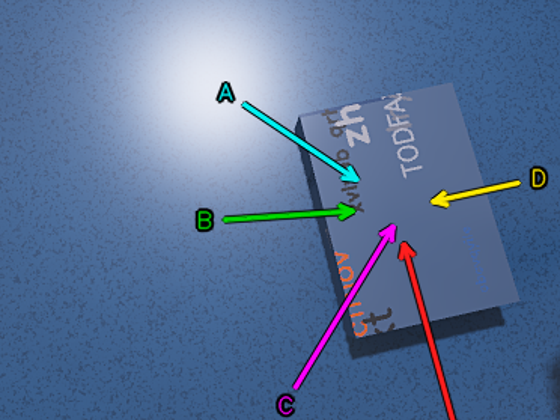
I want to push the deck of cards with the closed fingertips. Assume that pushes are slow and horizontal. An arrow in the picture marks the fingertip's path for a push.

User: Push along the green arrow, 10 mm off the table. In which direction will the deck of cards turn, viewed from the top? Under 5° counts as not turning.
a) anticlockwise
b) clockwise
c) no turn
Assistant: c

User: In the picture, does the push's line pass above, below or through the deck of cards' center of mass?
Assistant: Through it

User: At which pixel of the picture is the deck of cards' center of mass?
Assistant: (398, 208)

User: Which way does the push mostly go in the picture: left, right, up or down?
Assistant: right
